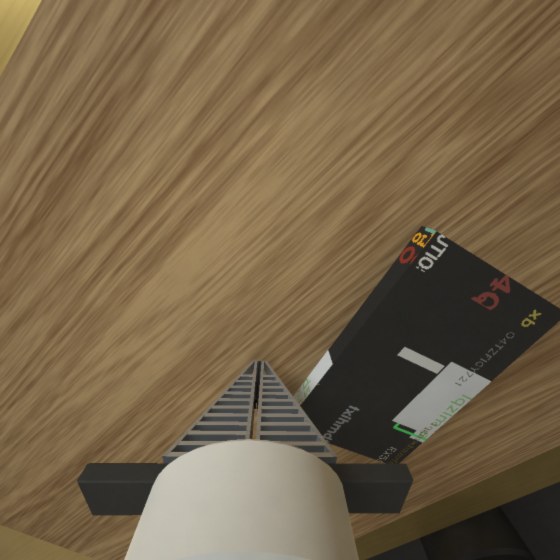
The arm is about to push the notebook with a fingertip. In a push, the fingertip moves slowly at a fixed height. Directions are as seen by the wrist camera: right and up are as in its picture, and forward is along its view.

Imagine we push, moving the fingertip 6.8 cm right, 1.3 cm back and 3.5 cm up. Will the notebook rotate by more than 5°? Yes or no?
Yes

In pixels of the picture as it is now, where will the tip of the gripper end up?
(384, 308)

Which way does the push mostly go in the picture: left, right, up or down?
right

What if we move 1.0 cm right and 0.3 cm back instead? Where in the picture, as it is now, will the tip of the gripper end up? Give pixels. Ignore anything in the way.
(277, 366)

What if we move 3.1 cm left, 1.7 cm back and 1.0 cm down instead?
(196, 395)

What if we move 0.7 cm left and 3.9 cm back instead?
(235, 396)
